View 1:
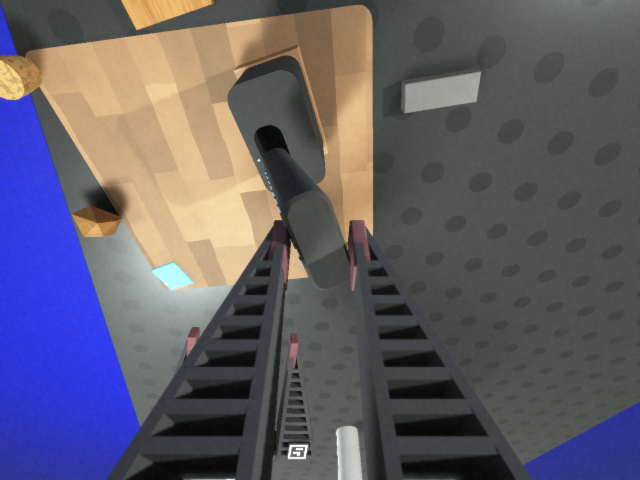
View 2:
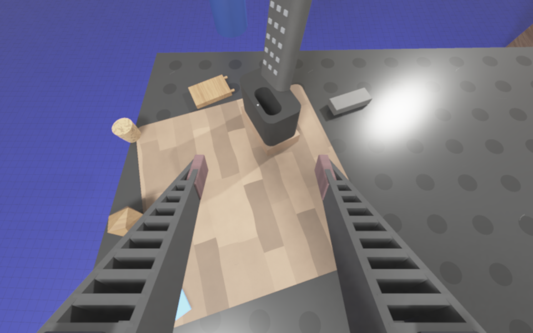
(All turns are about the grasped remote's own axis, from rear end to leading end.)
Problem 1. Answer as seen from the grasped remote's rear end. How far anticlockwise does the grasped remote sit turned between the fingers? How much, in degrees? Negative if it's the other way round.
19

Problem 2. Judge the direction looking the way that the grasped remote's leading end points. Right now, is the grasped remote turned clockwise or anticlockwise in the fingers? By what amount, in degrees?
19° anticlockwise

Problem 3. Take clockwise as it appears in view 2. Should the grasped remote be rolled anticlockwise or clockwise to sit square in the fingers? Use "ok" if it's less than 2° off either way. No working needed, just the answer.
clockwise
